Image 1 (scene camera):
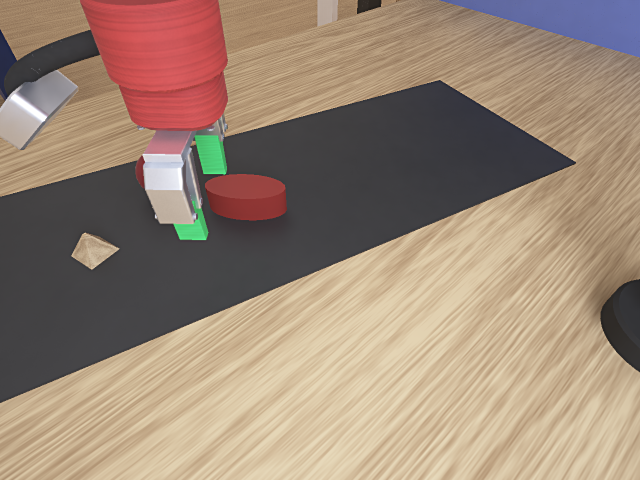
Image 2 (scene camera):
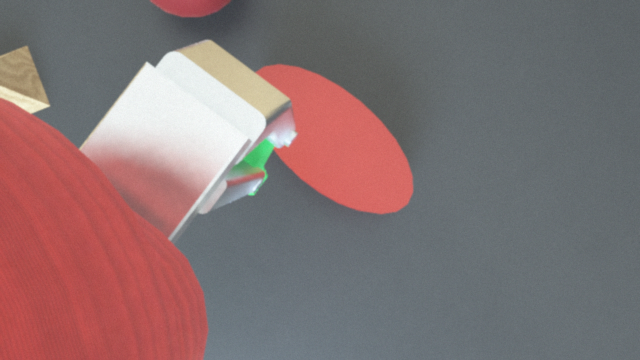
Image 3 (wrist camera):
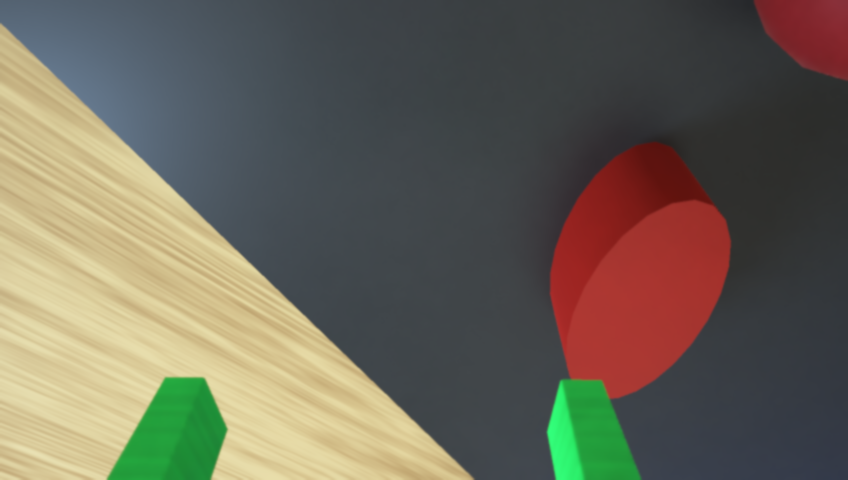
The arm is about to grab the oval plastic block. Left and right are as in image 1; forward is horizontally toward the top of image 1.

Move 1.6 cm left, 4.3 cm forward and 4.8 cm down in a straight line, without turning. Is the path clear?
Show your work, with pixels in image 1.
Path of the gripper's tip: (205, 200) to (208, 208)
Height above the table: 6.9 cm to 2.2 cm
After 5.7 cm, a finger hits the oval plastic block at (207, 180).
Answer: No.
